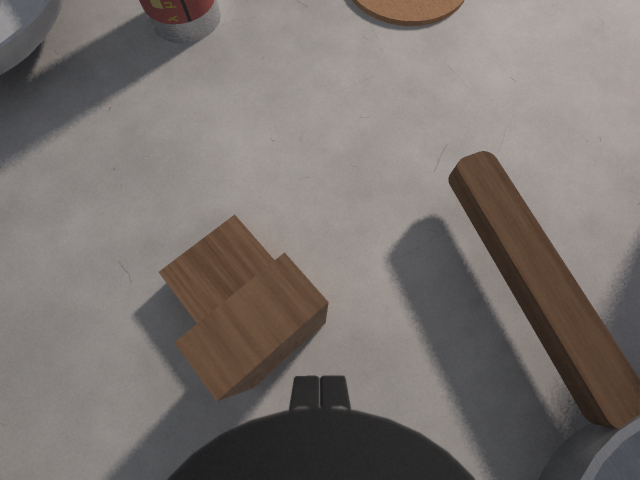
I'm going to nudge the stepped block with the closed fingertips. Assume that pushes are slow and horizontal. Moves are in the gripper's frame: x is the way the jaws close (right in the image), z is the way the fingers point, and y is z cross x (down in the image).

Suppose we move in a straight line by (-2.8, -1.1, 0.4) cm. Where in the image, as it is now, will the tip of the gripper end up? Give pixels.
(240, 366)

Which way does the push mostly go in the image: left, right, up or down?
left

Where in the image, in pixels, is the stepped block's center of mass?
(252, 312)

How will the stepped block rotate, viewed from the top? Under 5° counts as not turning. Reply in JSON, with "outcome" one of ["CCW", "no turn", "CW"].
{"outcome": "CW"}

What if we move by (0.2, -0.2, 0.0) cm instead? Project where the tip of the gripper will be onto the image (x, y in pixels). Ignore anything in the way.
(325, 397)

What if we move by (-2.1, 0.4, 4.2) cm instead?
(274, 366)

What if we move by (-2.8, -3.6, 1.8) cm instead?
(248, 290)

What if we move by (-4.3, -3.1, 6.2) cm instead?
(235, 286)

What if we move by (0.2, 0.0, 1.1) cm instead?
(324, 389)

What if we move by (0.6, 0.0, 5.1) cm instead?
(332, 351)

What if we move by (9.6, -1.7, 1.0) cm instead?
(576, 342)
